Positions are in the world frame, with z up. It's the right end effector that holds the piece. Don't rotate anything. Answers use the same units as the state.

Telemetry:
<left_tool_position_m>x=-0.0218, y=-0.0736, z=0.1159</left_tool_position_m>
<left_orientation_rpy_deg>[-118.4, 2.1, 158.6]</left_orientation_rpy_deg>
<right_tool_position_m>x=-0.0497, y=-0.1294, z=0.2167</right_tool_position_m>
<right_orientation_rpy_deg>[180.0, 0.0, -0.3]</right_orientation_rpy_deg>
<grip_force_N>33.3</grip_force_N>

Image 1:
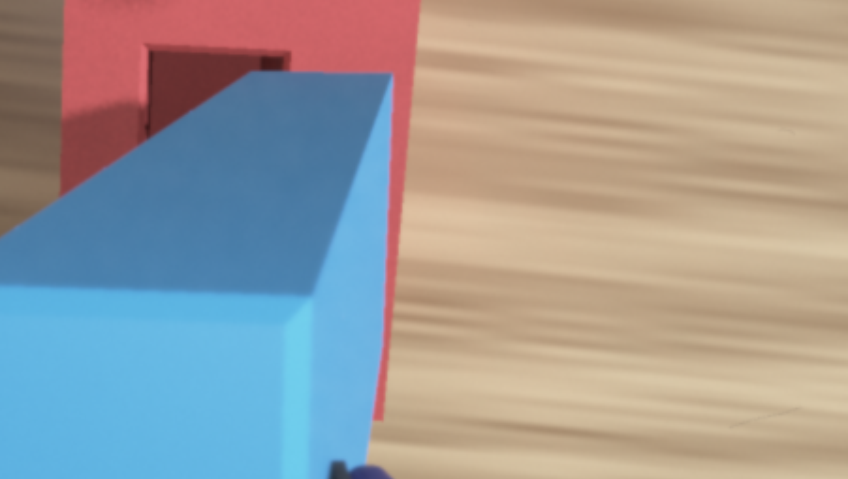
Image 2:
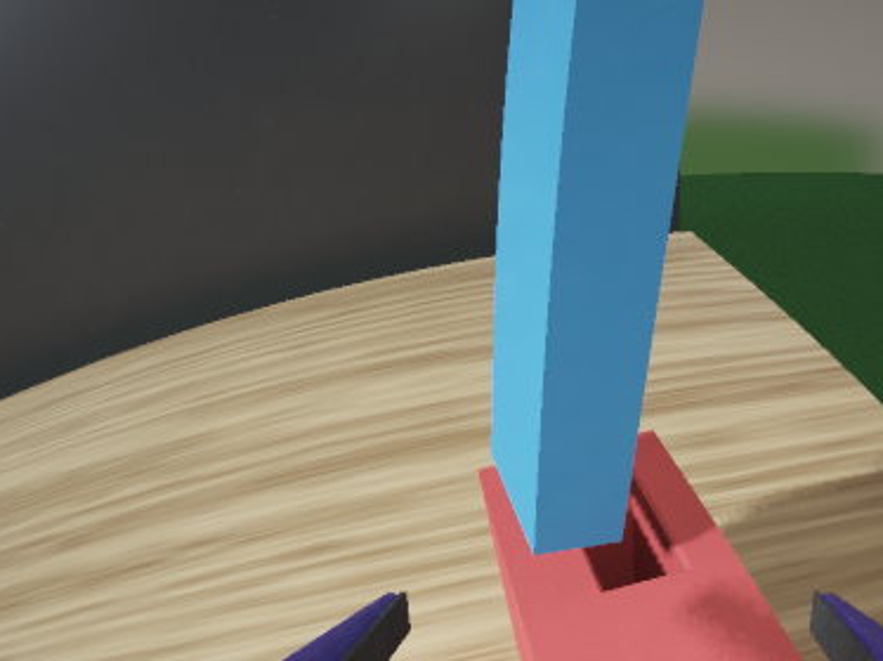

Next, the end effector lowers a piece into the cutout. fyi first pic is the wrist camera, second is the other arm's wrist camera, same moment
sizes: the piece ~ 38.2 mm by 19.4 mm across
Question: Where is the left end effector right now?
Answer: x=-0.0218, y=-0.0736, z=0.1159
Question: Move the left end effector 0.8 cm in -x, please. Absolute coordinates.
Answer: x=-0.0298, y=-0.0736, z=0.1159
